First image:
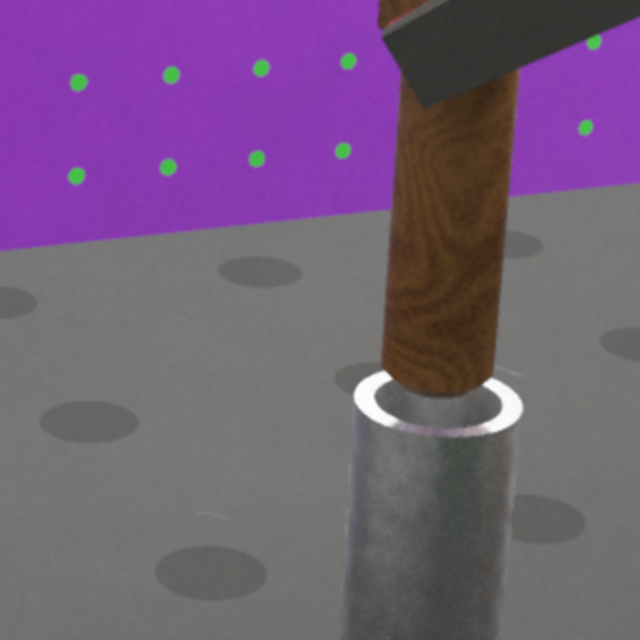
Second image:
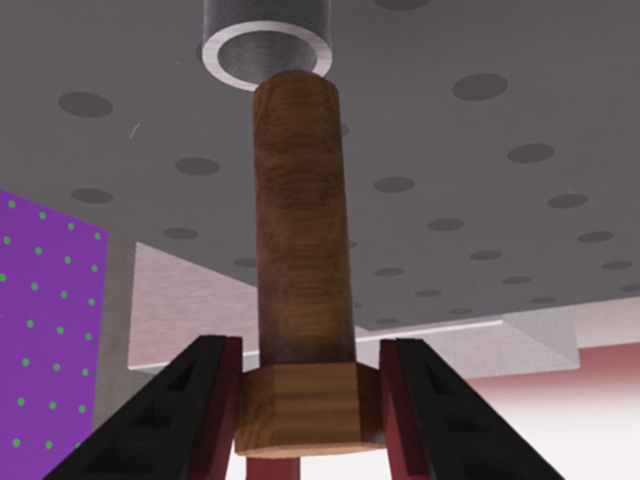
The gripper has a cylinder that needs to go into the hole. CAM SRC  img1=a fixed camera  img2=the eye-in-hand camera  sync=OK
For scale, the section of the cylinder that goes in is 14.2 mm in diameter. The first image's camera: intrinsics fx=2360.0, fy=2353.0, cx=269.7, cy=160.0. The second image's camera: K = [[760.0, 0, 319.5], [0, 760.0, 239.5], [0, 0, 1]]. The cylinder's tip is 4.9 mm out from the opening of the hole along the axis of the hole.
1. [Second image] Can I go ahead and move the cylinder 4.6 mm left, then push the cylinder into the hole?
Not yet. Swing the cylinder's tail end 2.4° left, pivoting on its tip. Then make that move, and guide it straight in.
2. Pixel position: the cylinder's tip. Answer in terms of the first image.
(436, 380)
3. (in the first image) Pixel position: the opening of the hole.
(438, 400)
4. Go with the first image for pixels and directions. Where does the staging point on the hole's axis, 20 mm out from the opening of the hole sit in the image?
(449, 255)
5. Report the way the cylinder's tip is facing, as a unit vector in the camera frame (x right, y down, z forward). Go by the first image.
[-0.04, 0.93, 0.36]
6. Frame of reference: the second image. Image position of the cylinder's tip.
(295, 86)
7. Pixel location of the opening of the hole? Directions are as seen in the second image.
(267, 59)
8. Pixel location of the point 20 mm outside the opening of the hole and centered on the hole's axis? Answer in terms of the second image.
(265, 169)
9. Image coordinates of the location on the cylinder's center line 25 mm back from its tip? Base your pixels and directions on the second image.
(301, 228)
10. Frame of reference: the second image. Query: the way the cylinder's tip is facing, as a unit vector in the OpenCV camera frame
[-0.05, -0.94, 0.32]
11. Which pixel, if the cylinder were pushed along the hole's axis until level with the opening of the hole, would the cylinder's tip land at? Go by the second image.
(295, 60)
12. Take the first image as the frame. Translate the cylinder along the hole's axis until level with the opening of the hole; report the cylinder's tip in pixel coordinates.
(433, 415)
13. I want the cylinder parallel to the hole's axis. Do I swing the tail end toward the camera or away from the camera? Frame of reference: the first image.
Away
